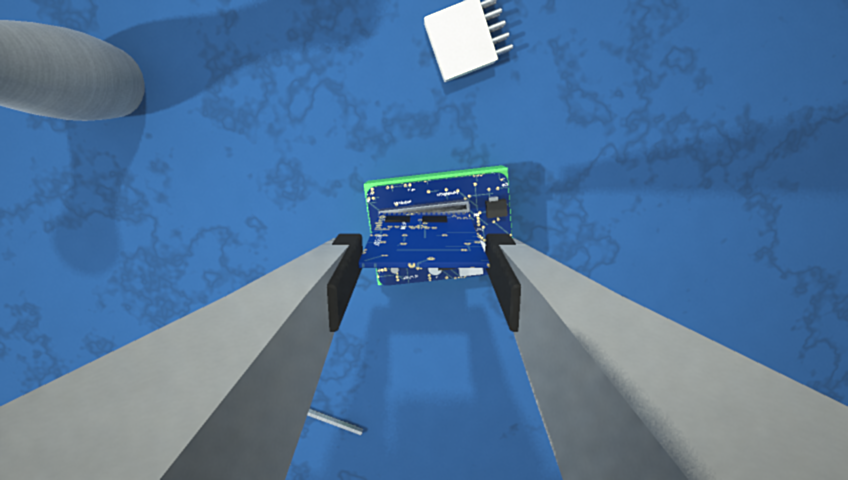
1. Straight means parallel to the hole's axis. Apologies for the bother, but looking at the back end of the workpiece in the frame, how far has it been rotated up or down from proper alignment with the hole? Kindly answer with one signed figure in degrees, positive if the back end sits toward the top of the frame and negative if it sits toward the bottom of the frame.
-2.8°

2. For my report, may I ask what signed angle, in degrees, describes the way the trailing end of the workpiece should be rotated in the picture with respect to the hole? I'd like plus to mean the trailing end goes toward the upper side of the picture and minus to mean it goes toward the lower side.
+2.8°

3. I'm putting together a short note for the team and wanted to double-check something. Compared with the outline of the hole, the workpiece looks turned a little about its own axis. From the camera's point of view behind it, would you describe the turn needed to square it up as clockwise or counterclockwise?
Counterclockwise
